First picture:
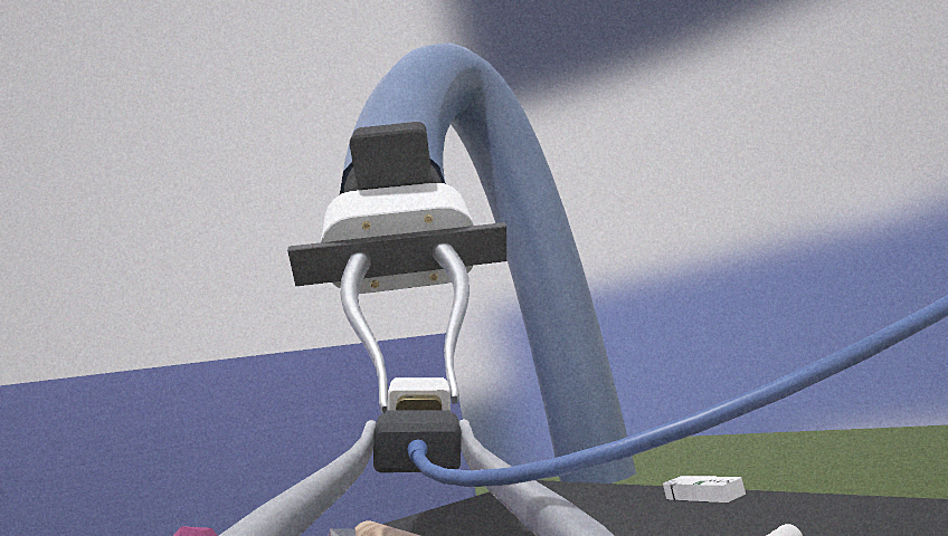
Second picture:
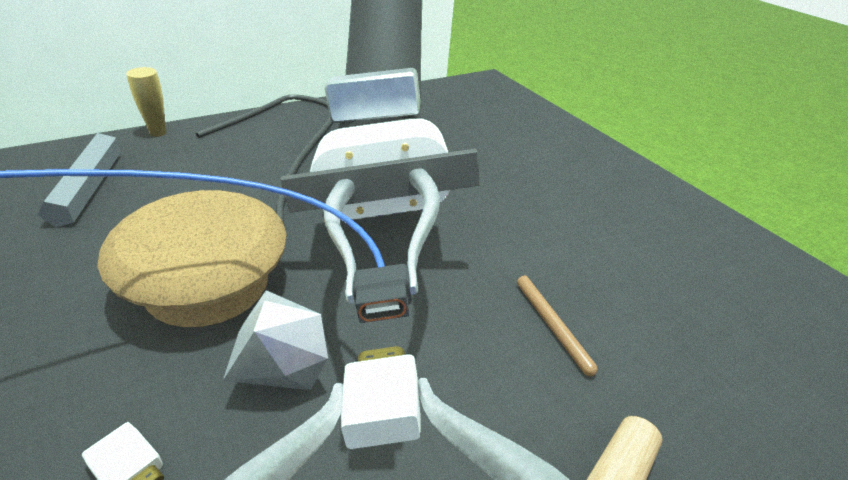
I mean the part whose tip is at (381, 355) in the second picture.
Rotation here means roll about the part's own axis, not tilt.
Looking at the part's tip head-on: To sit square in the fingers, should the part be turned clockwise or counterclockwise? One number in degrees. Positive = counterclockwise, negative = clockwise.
8
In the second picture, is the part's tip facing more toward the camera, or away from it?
away
